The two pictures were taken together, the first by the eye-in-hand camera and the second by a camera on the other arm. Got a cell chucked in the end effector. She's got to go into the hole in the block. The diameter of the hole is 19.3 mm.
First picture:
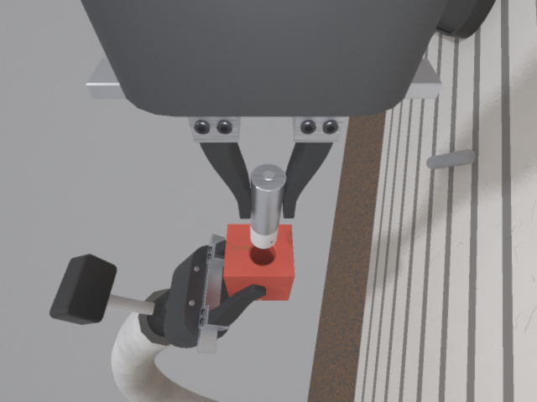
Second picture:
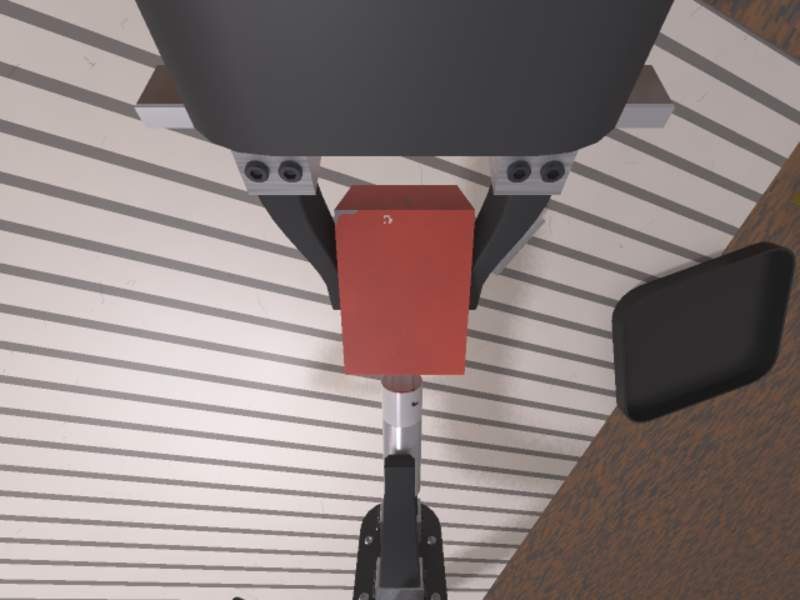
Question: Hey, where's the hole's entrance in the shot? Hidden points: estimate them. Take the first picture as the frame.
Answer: (263, 252)
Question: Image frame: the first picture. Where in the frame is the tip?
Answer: (263, 236)
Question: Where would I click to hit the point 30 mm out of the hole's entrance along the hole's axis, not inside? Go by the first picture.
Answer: (263, 233)
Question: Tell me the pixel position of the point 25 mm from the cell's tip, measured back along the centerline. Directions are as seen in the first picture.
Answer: (265, 217)
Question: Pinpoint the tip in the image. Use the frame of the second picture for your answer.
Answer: (401, 380)
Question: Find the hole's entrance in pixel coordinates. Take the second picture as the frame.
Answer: (396, 338)
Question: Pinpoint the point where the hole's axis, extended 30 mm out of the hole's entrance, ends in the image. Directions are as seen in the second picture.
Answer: (397, 397)
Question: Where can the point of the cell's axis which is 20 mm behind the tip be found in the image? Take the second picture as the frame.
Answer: (402, 416)
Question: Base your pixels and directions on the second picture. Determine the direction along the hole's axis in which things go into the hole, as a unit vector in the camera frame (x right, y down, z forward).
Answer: [0.00, -0.91, -0.41]
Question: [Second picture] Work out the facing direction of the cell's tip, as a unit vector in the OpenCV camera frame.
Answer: [0.00, -0.90, -0.43]
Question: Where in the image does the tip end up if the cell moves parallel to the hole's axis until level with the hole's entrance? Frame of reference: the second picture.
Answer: (401, 337)
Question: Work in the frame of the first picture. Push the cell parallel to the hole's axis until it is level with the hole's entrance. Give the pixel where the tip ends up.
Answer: (263, 250)
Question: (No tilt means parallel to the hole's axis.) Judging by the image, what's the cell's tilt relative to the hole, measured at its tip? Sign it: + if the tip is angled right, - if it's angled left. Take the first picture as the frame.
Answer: -1.7°
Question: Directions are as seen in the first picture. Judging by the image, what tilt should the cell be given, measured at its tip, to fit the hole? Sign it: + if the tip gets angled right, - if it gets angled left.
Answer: 1.7°
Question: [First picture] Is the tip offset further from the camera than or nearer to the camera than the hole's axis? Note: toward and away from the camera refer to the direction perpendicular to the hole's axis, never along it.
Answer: Further
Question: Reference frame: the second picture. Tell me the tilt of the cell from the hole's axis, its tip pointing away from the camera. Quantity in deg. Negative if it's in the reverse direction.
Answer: -1.7
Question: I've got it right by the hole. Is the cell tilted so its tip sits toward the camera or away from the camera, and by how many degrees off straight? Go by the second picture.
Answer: Tip toward the camera, 1.7°
